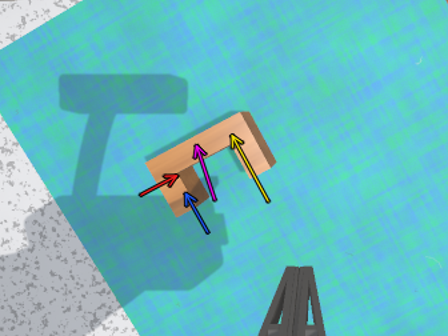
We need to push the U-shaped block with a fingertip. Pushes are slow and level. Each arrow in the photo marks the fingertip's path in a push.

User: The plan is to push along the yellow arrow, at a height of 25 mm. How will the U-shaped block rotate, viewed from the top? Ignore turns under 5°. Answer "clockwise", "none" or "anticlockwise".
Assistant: anticlockwise
